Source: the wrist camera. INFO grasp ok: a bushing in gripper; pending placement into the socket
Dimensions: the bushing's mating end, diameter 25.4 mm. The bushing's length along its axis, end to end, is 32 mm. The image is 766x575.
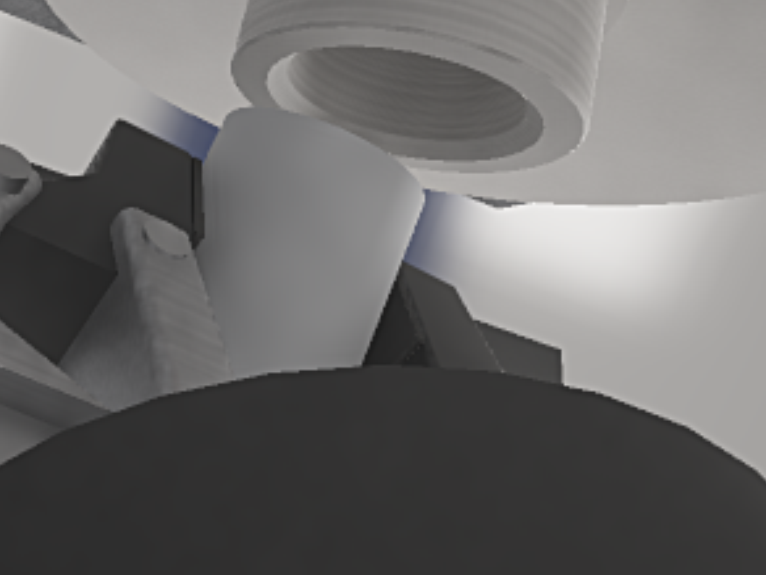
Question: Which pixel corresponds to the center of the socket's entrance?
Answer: (399, 110)
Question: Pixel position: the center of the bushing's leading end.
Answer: (321, 163)
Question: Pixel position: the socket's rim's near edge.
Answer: (414, 61)
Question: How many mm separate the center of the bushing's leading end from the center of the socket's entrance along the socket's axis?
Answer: 6 mm
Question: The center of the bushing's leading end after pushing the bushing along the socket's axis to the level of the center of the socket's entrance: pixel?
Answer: (332, 115)
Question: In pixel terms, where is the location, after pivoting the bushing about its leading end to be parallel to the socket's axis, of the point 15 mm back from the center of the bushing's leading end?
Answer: (292, 285)
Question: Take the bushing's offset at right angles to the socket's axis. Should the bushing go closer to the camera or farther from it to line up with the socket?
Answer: Closer
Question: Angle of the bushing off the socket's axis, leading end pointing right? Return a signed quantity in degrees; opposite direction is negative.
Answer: 9
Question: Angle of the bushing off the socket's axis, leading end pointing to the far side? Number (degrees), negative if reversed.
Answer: 3
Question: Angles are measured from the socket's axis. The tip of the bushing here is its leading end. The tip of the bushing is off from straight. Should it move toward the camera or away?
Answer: toward
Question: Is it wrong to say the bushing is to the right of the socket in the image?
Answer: Yes
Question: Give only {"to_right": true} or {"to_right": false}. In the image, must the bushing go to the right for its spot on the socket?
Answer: {"to_right": true}
